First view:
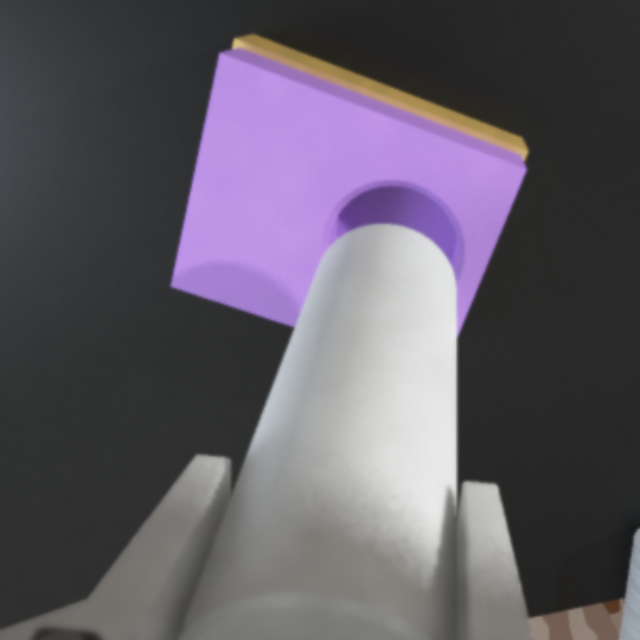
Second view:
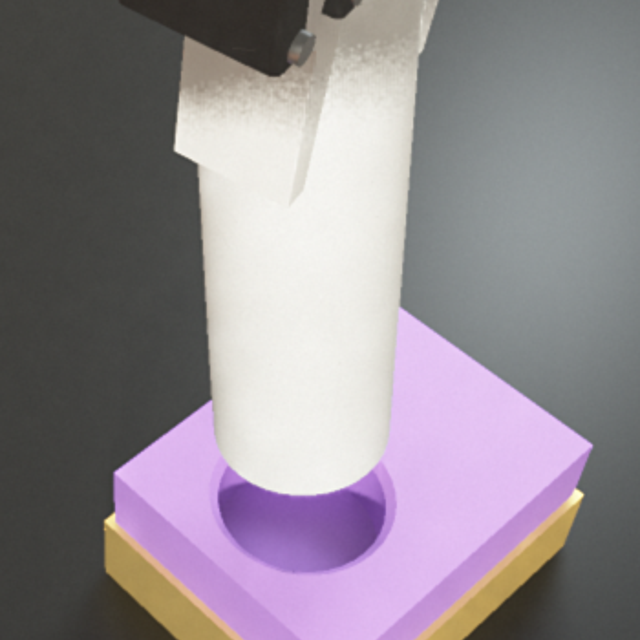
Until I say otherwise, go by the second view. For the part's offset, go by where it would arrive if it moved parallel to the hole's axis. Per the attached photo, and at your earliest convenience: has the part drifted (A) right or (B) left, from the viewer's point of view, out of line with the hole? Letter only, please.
B
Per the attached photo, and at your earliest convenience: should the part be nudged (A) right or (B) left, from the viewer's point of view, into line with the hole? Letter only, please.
A
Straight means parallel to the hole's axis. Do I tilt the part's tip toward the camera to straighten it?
No.
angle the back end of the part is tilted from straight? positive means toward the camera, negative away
-2°
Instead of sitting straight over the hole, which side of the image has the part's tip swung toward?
Right
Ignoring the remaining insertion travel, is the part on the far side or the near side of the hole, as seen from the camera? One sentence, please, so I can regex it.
It is on the far side.
